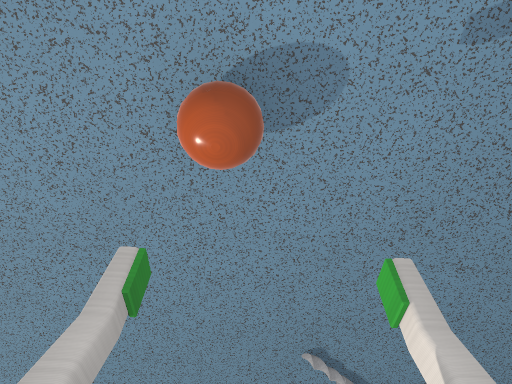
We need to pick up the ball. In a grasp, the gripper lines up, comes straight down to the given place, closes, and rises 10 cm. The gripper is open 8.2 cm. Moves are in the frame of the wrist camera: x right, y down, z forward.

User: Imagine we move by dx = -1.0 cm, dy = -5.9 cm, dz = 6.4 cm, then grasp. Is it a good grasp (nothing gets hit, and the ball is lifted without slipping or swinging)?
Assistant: Yes

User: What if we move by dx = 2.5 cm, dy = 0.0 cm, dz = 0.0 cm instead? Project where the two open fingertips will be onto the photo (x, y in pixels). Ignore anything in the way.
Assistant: (221, 260) and (451, 270)

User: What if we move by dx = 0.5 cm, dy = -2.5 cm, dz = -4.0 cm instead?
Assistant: (118, 188) and (464, 202)

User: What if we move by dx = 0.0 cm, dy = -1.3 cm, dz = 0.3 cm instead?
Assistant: (150, 224) and (376, 233)

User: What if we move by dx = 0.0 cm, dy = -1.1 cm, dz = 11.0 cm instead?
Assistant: (200, 211) and (320, 216)

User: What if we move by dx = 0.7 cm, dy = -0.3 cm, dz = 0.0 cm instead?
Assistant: (167, 253) and (398, 263)

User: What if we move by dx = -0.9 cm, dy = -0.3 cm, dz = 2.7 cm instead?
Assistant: (148, 240) and (337, 248)

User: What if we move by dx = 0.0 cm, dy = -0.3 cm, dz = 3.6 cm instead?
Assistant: (174, 238) and (351, 246)
